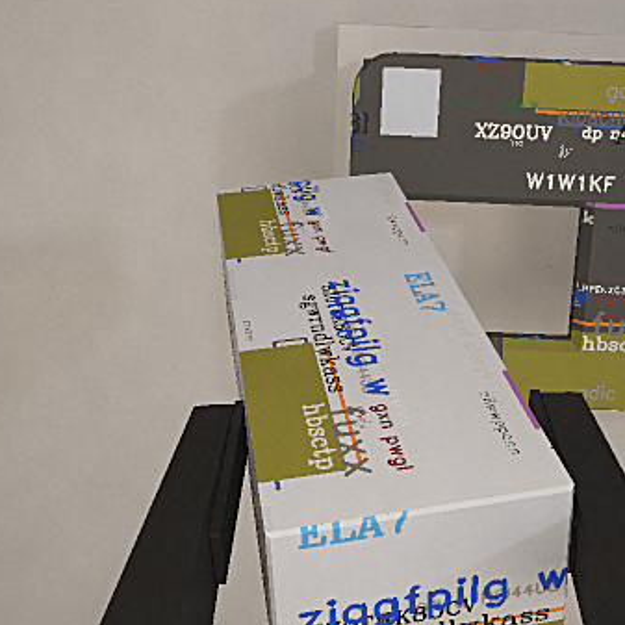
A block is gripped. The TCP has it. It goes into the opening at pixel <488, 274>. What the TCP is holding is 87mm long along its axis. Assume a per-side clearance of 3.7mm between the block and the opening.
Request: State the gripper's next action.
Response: Swing the block's back end 10° left and 11° toward the camera, pivoting on its tip. Roll it 5° clockwise, as seen from its back end. Move the block 35.0 mm right and 21.3 mm away from the camera. Then guide it straight in.
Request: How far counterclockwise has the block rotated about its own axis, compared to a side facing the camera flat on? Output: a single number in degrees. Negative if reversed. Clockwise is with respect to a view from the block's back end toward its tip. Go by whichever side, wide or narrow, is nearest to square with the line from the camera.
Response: -13
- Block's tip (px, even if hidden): [307, 237]
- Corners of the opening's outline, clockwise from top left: [402, 202], [585, 209], [572, 343], [395, 336]
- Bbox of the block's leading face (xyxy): [218, 174, 390, 300]
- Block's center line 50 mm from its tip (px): [358, 393]
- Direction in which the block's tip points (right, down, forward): [-0.19, -0.38, 0.91]
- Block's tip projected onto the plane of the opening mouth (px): [316, 199]
